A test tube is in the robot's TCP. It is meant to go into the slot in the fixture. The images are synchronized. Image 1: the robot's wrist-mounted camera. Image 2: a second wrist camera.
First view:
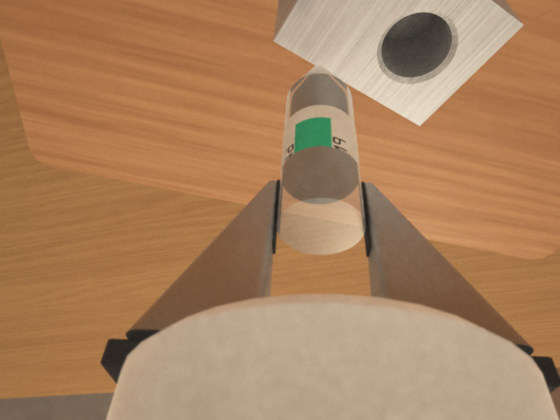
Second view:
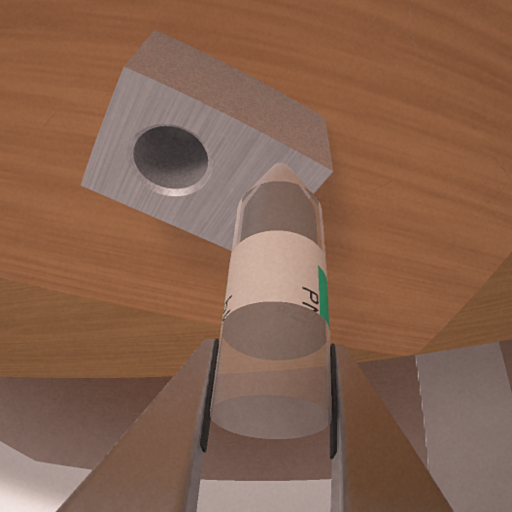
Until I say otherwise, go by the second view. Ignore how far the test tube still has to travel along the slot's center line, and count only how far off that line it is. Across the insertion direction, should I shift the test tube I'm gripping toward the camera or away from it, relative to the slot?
I should shift it away from the camera.
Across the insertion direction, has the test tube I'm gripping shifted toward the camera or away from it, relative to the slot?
It has shifted toward the camera.
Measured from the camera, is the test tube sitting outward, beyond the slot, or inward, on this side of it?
Inward
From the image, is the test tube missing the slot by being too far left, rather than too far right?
No
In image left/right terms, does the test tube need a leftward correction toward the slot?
Yes
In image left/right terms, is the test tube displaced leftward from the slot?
No
